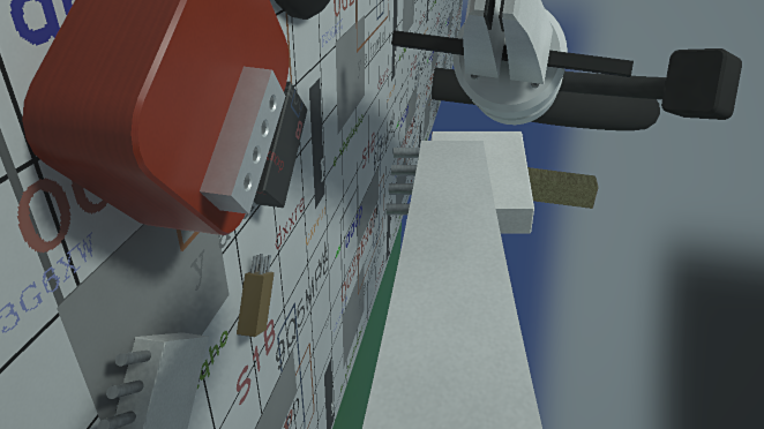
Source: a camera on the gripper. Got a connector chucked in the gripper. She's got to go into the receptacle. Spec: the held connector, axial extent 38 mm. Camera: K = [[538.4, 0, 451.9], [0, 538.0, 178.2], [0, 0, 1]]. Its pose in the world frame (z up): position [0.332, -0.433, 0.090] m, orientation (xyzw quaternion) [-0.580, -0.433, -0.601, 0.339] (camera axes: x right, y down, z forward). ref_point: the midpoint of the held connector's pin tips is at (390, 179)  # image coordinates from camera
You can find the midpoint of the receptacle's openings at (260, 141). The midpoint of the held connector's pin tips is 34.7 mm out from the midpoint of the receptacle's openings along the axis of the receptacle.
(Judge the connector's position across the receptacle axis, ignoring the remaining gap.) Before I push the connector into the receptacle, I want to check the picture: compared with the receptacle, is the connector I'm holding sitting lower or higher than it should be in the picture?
lower
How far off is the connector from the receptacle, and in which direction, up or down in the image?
6 mm down
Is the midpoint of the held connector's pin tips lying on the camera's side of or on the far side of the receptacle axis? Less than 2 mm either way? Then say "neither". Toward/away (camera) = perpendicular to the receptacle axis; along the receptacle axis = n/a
Far side
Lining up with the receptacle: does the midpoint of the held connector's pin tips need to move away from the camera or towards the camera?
Towards
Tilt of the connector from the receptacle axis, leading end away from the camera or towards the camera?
Towards
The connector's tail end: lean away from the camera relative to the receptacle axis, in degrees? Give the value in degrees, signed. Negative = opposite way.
3
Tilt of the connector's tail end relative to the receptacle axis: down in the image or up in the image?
Up
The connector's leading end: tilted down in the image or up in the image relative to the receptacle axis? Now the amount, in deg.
7° down
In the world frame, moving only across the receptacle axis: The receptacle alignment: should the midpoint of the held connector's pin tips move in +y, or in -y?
-y
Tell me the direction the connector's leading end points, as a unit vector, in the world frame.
[0.10, -0.09, -0.99]
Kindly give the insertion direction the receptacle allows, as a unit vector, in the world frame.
[0.00, 0.00, -1.00]
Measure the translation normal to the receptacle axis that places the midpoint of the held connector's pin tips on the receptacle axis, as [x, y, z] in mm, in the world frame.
[-8.5, -4.7, 0.0]
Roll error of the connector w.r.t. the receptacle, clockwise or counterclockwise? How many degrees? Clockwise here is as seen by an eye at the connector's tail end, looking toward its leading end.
25° clockwise
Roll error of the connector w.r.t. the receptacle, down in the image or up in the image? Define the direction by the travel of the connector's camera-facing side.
Up
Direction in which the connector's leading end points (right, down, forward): [-1.00, 0.00, 0.00]
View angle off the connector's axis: 83°
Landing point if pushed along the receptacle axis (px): (269, 163)
